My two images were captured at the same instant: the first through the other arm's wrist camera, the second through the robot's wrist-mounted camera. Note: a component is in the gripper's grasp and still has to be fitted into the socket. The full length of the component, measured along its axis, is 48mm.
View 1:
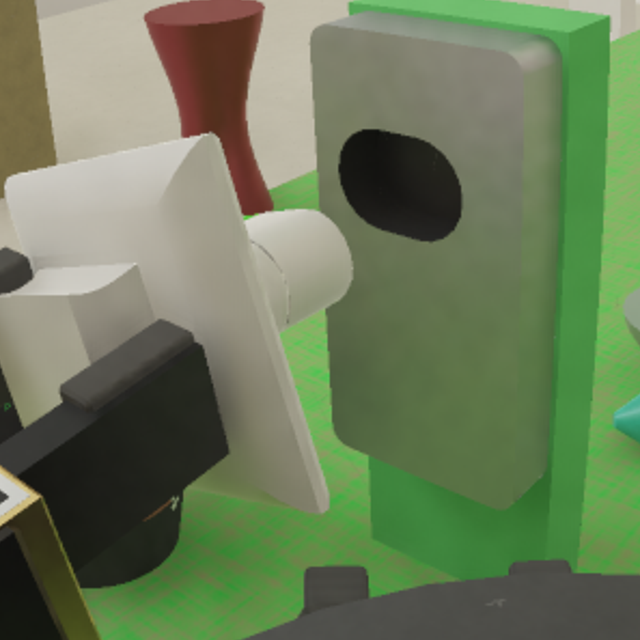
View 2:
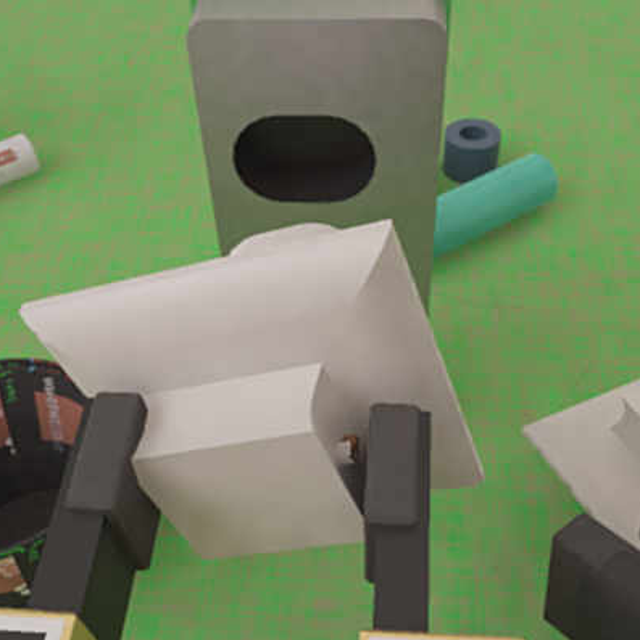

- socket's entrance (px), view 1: [398, 185]
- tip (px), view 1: [300, 255]
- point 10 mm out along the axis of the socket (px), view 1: [361, 203]
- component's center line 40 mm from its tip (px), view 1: [97, 355]
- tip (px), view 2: [295, 263]
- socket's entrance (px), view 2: [304, 160]
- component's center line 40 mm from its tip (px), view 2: [261, 451]
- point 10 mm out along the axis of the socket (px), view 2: [300, 192]
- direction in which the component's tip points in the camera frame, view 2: [0.08, -0.74, 0.67]
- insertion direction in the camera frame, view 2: [0.04, -0.74, 0.67]
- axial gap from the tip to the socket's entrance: 25.6 mm
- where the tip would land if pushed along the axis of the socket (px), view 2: [305, 176]
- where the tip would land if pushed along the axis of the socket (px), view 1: [398, 203]
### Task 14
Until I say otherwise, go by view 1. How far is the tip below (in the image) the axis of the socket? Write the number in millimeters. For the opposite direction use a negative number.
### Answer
2.9
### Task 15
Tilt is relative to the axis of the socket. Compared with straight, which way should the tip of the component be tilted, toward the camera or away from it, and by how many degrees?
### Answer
Away from the camera, 2°
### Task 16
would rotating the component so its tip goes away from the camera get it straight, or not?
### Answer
yes
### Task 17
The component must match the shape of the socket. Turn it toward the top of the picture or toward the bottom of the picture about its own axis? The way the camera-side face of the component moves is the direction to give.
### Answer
down
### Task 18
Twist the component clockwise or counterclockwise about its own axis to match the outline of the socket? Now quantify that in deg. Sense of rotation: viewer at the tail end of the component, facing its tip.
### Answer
clockwise, 18°
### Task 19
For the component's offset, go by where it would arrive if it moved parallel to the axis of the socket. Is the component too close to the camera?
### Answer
No.
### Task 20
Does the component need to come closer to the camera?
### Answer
Yes.
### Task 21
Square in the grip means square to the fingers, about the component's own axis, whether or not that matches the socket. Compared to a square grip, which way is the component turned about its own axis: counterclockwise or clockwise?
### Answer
counterclockwise
